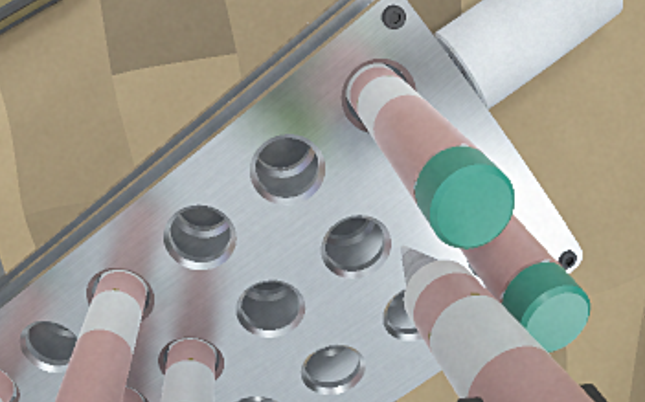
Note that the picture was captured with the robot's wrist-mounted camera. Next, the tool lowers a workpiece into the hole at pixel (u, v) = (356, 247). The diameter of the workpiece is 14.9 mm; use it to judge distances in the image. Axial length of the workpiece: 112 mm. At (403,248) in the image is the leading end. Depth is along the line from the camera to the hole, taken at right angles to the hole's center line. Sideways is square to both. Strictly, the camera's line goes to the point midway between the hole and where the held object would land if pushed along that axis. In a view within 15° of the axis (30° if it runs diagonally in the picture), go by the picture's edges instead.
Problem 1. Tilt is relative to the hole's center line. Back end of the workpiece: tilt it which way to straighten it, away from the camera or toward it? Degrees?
Away from the camera, 7°

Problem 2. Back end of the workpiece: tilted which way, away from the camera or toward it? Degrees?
Toward the camera, 7°

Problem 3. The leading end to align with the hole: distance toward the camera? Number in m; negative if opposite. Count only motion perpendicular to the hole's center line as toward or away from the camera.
-0.0101

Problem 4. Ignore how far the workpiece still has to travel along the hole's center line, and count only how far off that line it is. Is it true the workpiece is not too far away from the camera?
Yes

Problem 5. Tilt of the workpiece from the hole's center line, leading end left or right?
left
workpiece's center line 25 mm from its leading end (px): (434,288)
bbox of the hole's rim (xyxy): [326, 220, 386, 273]
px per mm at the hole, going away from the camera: 3.0
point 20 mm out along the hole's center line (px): (369,282)
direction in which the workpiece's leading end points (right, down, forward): [0.01, -0.08, 1.00]
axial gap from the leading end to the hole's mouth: 0.0278 m
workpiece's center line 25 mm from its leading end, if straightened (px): (431,303)
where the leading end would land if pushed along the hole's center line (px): (379,202)
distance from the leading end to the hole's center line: 0.0150 m
